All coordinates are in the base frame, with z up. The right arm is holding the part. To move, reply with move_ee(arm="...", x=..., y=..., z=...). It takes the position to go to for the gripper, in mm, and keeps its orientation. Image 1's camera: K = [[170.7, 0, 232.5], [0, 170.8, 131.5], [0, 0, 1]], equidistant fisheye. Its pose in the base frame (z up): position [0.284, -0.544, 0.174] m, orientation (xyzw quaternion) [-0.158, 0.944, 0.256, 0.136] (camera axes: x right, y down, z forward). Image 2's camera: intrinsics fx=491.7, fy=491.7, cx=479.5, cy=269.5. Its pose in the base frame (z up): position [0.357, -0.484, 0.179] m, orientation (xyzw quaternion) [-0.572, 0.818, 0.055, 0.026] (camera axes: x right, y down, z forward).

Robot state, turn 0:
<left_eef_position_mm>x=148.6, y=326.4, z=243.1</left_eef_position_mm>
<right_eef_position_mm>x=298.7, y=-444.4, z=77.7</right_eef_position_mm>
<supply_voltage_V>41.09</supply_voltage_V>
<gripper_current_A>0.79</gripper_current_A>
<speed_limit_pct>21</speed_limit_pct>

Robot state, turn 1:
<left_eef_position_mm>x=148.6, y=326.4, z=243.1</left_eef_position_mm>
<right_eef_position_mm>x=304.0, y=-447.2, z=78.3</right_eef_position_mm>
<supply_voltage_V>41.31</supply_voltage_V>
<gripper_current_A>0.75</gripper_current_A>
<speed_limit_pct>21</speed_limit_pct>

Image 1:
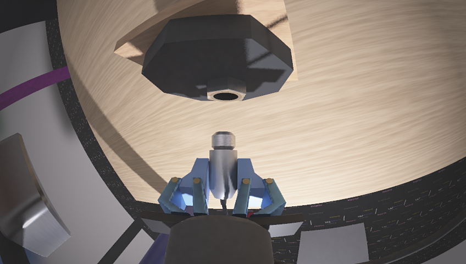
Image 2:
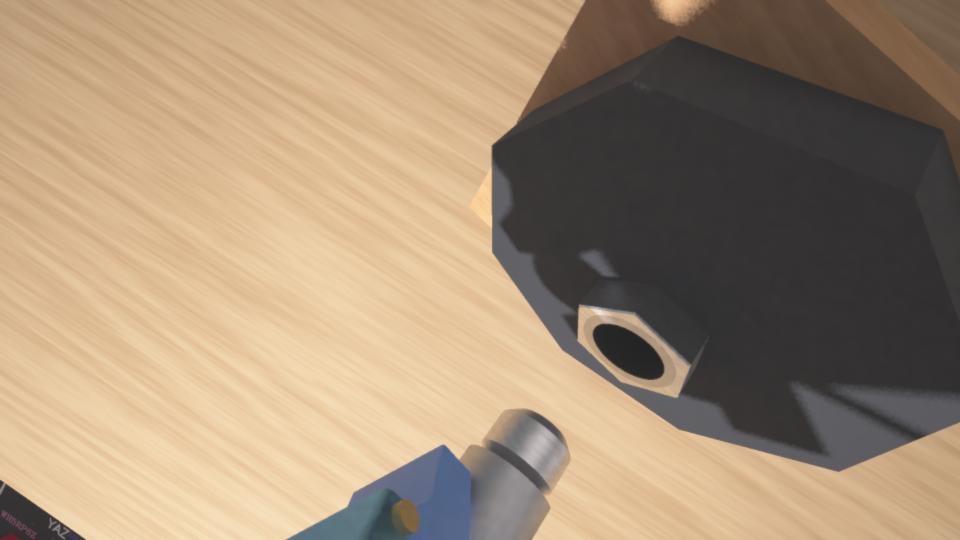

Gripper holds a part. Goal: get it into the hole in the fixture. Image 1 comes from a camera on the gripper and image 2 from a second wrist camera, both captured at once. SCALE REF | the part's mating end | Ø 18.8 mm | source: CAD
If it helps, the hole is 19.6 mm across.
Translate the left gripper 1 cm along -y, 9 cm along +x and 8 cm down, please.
move_ee(arm="left", x=238.6, y=316.4, z=163.1)
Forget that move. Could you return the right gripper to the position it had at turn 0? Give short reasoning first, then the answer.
Now at x=304.0, y=-447.2, z=78.3
Move by x=-5.3, y=2.8, z=-0.6
x: 304.0 - 5.3 = 298.7
y: -447.2 + 2.8 = -444.4
z: 78.3 - 0.6 = 77.7
So: move_ee(arm="right", x=298.7, y=-444.4, z=77.7)
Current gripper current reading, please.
0.75 A
